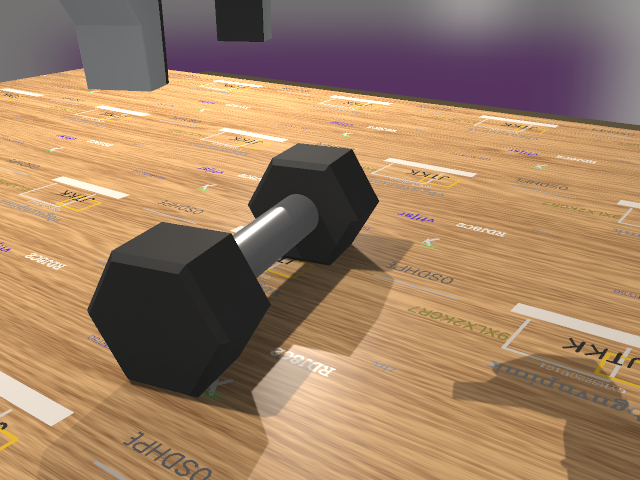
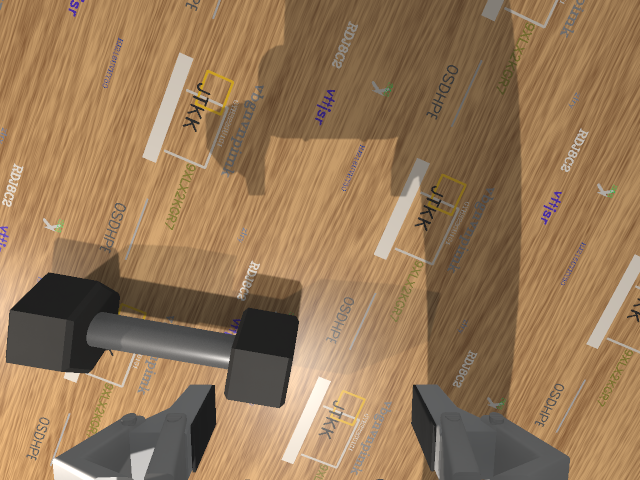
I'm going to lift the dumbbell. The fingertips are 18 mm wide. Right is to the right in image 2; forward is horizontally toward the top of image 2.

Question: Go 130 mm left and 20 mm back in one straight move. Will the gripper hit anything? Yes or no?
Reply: No
